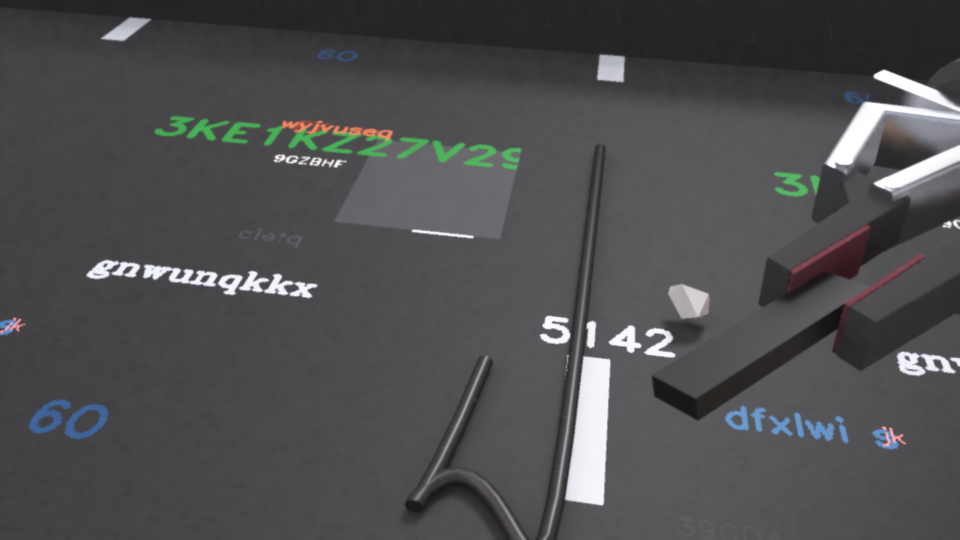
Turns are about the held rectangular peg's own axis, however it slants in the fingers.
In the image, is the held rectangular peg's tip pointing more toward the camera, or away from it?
toward

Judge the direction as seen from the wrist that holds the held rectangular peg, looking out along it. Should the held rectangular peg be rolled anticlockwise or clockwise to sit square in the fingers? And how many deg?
anticlockwise, 14.3°

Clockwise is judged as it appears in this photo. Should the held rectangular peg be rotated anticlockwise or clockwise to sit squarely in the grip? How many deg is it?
clockwise, 14.3°
